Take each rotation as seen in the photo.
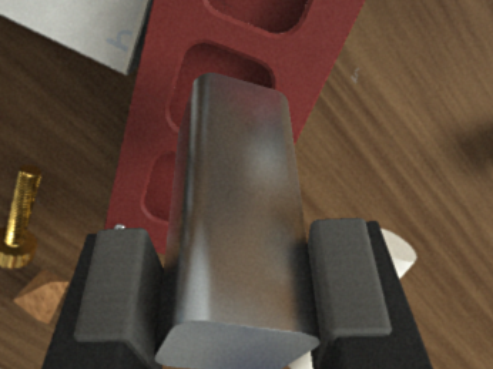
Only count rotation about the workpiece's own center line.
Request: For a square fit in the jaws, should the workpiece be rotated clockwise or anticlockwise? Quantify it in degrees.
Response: Anticlockwise, 23°

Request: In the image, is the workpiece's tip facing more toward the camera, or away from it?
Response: Away
